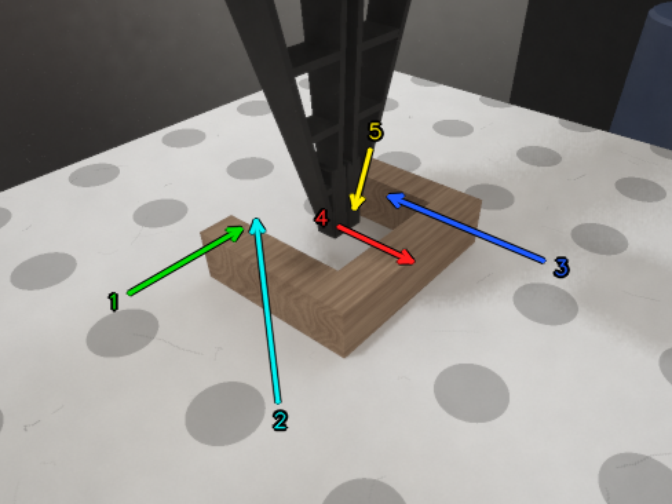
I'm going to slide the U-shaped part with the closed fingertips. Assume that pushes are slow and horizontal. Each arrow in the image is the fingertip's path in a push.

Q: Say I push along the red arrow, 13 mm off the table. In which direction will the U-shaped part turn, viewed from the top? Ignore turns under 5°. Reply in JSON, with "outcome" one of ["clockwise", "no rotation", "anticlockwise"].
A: {"outcome": "no rotation"}
